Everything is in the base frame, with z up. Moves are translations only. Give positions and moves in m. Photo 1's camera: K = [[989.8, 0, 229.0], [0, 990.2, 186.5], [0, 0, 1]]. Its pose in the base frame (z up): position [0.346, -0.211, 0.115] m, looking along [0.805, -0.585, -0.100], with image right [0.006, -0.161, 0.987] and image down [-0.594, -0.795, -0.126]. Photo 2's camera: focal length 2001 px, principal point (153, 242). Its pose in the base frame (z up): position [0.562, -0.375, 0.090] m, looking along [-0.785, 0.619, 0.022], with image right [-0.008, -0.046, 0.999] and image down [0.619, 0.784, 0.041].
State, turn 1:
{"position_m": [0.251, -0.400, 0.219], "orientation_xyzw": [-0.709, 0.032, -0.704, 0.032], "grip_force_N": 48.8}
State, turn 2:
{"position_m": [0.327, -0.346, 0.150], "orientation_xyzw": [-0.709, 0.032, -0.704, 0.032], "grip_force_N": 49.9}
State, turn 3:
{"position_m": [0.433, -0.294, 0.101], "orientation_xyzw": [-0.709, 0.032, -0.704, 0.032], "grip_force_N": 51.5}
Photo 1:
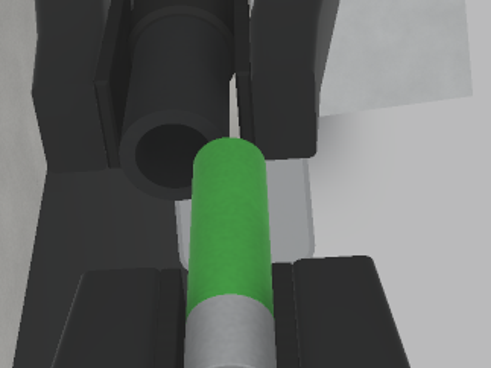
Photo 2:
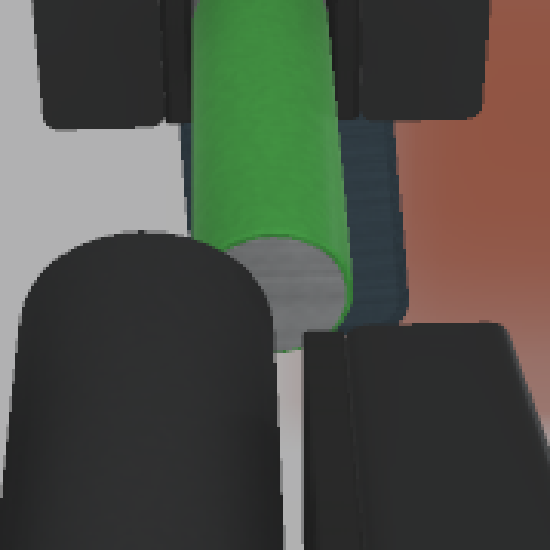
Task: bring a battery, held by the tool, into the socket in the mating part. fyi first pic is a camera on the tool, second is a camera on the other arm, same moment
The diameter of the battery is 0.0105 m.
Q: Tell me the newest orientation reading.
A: [-0.709, 0.032, -0.704, 0.032]

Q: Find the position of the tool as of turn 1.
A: [0.251, -0.400, 0.219]

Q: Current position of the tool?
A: [0.433, -0.294, 0.101]

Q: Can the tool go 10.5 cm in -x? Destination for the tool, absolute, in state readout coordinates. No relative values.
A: [0.328, -0.294, 0.101]
